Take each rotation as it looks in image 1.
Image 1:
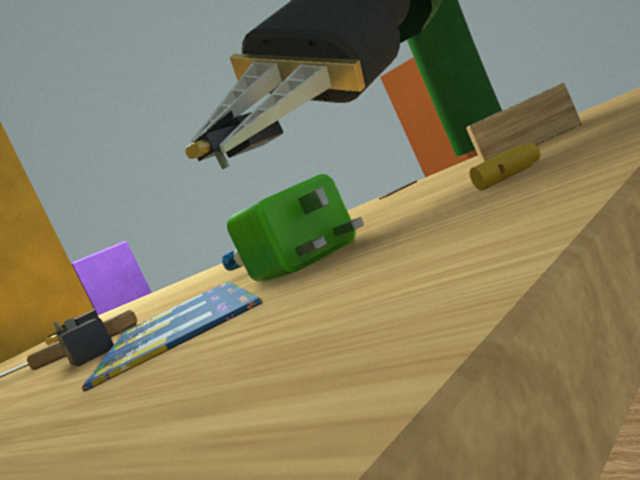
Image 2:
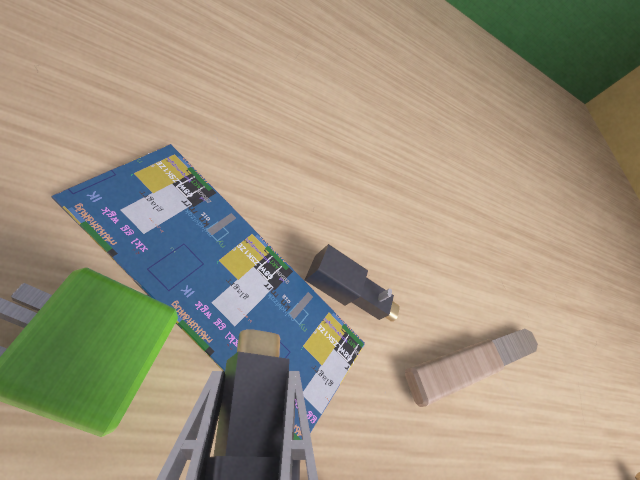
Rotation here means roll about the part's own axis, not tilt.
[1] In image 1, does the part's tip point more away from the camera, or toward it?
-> Toward

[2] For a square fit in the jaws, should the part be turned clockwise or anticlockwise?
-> Clockwise
